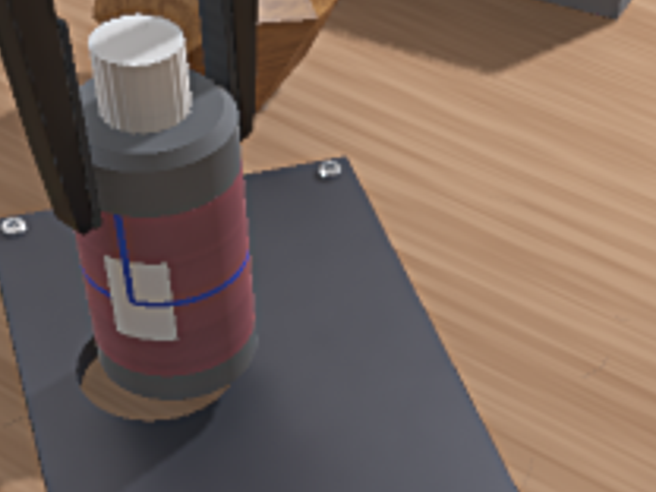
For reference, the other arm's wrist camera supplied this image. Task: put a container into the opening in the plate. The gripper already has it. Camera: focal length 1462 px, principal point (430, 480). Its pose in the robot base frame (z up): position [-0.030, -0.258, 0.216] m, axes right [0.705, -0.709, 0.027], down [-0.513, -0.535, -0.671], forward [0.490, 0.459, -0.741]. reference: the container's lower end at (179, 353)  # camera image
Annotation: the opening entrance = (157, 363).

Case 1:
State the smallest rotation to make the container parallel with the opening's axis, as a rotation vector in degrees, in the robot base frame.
[0, 0, 0]
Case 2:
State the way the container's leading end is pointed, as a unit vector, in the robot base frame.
[0.00, 0.00, -1.00]
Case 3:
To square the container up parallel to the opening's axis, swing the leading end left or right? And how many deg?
0°
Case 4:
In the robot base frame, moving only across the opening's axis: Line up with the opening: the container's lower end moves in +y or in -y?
+y
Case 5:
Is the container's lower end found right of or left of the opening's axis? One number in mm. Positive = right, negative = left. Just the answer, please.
4.2
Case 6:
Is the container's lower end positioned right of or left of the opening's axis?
right
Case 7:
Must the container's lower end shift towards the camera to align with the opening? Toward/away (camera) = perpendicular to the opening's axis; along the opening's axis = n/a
no
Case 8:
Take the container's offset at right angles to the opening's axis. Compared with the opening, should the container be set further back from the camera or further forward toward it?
Further back
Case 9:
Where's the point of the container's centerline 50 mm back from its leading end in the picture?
(147, 124)
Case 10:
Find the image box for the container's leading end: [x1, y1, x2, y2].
[111, 309, 245, 400]
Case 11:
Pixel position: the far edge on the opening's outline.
(150, 310)
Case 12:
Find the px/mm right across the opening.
5.3
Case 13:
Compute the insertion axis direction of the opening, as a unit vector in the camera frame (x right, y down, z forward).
[-0.03, 0.67, 0.74]
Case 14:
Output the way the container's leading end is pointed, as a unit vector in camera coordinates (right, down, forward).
[-0.03, 0.67, 0.74]
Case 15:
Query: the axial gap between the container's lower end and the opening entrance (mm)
5.2 mm
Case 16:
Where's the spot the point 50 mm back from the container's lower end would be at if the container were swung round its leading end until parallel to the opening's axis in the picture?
(147, 124)
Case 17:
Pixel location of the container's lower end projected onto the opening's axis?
(154, 342)
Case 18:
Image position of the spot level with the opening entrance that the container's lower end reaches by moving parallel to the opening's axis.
(181, 373)
